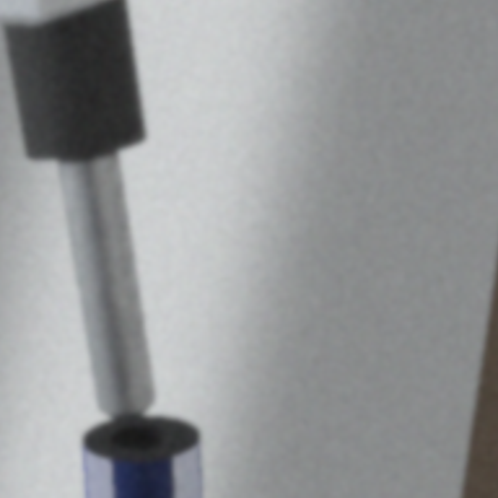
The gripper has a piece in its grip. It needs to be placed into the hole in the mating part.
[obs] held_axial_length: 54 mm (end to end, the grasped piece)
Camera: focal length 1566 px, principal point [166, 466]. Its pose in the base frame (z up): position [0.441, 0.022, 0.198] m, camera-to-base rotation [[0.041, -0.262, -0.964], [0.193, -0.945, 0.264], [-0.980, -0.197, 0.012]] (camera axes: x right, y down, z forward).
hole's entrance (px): [141, 438]
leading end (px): [128, 411]
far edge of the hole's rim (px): [140, 425]
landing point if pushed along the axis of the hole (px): [129, 444]
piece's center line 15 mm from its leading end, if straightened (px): [117, 192]
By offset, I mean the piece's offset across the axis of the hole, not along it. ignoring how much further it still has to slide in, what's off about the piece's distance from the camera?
it's too close
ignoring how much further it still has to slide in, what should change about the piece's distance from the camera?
make it farther
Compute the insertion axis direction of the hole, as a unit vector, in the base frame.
[-0.63, -0.75, -0.21]
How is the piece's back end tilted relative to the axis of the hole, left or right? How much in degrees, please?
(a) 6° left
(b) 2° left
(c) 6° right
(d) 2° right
a
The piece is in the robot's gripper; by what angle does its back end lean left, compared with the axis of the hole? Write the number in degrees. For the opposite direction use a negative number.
6
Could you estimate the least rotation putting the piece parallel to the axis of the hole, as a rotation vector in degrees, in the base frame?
[-4, 4, -1]
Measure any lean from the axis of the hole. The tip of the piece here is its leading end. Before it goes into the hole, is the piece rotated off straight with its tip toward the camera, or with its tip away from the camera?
It's rotated with its tip toward the camera.
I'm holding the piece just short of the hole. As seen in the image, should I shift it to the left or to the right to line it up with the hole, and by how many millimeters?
To the right, 0.8 mm
